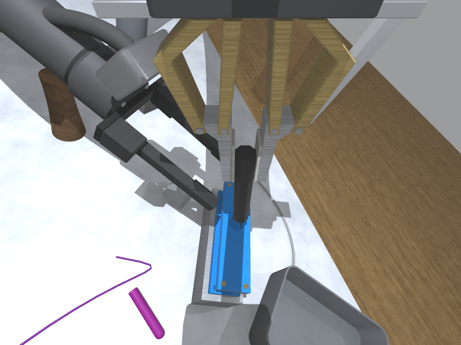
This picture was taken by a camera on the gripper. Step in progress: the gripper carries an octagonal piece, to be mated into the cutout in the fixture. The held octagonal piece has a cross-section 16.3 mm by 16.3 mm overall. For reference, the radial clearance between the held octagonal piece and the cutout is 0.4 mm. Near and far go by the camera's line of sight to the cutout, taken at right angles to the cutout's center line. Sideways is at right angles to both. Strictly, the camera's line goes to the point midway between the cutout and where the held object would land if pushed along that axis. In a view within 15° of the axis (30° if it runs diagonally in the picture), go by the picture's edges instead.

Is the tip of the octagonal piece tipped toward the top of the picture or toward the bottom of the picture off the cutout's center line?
down
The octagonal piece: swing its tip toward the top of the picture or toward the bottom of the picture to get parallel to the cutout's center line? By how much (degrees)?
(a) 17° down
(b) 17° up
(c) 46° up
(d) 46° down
b
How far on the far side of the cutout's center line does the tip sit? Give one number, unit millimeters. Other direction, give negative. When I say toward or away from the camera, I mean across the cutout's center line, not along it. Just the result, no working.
-1.3
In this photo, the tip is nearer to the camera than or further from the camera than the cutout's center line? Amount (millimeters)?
nearer, 1.3 mm
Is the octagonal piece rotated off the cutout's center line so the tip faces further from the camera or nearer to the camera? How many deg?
further, 13°
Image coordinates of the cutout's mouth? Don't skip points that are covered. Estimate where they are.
(236, 223)
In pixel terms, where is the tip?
(240, 216)
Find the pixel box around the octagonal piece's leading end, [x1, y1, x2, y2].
[233, 209, 247, 222]
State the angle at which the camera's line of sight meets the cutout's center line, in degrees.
32°
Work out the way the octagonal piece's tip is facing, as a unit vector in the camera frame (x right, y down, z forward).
[0.00, 0.61, 0.79]
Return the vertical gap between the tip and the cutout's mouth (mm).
19.0 mm
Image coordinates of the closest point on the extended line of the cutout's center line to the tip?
(242, 216)
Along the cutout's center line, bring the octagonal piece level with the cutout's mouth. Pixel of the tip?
(234, 222)
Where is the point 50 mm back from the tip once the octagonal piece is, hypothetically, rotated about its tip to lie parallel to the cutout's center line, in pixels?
(261, 195)
